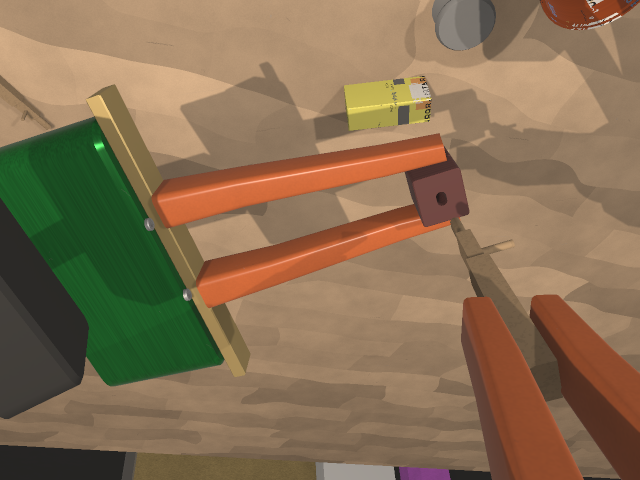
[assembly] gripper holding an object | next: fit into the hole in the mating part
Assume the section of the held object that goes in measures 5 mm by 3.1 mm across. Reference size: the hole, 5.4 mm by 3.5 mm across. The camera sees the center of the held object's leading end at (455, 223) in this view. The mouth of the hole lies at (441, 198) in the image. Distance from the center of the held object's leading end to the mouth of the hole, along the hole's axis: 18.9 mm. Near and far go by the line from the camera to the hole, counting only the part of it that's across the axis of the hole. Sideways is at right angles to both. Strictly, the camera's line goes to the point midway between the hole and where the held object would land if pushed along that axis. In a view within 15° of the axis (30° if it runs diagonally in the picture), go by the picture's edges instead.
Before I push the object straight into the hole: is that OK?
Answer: Yes. It's lined up and straight, so guide it straight in.
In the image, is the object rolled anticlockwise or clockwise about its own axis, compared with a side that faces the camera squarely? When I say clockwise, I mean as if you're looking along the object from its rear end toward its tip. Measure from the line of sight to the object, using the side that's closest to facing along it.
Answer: clockwise
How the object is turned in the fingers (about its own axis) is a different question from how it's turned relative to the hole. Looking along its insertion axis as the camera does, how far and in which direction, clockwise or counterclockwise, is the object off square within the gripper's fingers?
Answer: It's 16° counterclockwise off square in the fingers.
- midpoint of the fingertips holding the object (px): (509, 319)
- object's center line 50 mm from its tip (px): (507, 321)
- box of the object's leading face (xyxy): [450, 217, 461, 230]
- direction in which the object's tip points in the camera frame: [-0.03, -0.48, 0.88]
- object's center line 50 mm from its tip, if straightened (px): (507, 321)
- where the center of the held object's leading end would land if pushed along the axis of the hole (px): (442, 198)
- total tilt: 0°
